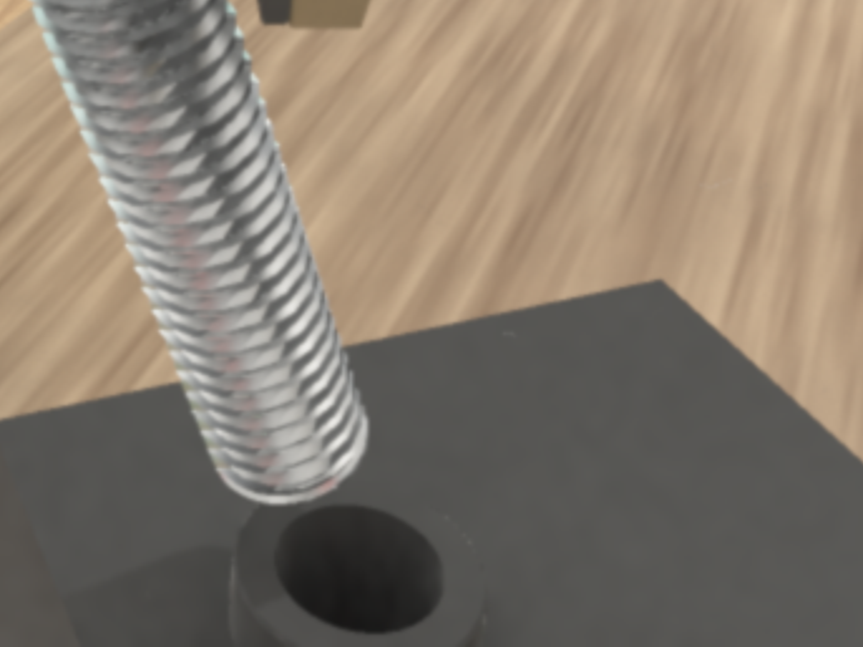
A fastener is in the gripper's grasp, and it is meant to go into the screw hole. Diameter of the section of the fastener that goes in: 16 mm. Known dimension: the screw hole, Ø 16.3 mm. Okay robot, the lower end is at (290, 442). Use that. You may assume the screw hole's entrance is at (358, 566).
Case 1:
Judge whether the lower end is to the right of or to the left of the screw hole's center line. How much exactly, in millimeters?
7.5 mm left

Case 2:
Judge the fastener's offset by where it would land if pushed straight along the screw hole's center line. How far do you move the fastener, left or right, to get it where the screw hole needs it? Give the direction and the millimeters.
7.5 mm right

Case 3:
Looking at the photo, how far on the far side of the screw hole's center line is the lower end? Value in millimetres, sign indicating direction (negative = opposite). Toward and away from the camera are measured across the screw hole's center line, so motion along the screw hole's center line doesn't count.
5.0

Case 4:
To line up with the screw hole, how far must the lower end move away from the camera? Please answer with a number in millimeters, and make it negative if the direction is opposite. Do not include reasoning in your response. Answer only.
-5.0

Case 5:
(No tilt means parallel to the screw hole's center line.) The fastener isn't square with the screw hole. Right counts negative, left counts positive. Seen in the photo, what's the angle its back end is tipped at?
16°

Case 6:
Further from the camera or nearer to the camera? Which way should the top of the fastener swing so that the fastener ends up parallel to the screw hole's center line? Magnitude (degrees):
10° further

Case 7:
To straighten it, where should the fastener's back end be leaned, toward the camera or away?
It should be leaned away from the camera.

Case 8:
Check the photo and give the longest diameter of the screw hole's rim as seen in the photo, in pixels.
174

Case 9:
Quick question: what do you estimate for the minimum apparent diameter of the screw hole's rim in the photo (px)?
125

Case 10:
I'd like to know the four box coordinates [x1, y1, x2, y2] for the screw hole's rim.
[274, 504, 444, 633]

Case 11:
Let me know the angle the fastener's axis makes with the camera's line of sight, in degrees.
42

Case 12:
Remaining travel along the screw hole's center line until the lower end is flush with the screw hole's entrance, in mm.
9.3 mm

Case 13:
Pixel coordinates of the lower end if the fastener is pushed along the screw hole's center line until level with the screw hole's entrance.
(285, 516)

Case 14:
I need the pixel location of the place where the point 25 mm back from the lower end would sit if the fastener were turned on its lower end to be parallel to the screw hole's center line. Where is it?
(306, 228)
